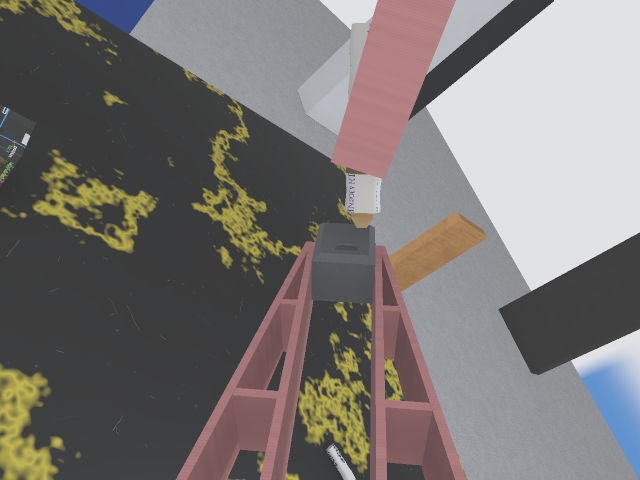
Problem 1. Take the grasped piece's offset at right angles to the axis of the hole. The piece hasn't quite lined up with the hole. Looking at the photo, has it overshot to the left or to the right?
It has overshot to the right.
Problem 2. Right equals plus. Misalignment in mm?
4 mm
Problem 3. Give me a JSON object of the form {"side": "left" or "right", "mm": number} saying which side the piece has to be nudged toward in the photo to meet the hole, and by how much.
{"side": "left", "mm": 4}
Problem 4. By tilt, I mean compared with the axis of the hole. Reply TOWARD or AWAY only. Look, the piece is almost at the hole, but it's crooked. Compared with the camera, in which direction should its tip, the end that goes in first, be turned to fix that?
AWAY
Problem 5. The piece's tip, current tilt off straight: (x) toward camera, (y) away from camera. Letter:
x
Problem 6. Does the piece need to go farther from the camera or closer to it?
Closer to the camera, by 12 mm.
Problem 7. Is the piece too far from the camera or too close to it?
Too far from the camera, by 12 mm.
